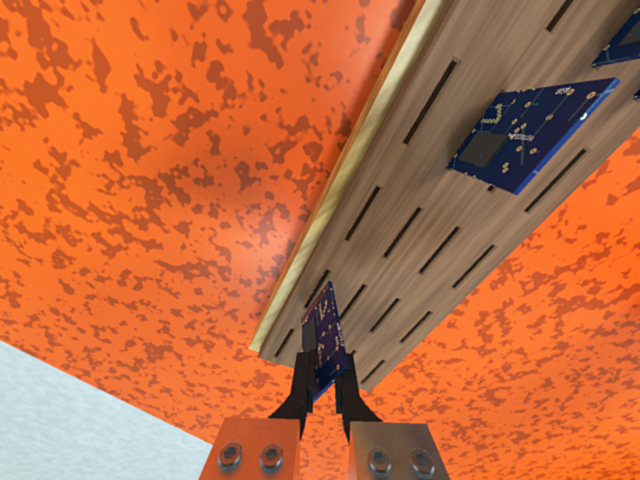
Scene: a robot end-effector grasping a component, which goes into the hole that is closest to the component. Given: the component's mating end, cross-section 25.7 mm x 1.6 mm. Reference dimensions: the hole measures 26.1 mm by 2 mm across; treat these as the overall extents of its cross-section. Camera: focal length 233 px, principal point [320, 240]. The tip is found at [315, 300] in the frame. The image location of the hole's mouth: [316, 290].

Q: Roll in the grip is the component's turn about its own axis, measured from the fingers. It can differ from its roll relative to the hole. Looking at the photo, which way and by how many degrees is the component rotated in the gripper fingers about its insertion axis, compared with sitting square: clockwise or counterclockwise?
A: clockwise, 30°
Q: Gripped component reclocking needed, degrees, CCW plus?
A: +30°
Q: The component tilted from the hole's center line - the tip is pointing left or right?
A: Left
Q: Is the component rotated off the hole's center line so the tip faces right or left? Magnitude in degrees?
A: 6° left
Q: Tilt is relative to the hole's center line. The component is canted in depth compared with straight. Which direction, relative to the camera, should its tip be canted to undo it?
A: Away from the camera
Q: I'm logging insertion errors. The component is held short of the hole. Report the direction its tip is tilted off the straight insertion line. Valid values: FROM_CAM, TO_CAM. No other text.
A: TO_CAM
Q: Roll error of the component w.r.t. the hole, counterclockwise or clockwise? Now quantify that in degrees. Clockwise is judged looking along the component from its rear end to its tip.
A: 4° clockwise
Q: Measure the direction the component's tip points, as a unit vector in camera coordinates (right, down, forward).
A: [-0.09, -0.51, 0.86]
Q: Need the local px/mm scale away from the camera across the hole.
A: 1.6
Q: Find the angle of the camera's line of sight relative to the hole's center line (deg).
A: 40
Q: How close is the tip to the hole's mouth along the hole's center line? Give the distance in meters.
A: 0.0069 m
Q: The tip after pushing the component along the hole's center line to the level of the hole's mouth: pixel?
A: [316, 290]
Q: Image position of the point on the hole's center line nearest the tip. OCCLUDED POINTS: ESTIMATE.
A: [315, 300]
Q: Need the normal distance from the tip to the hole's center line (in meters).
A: 0.0001
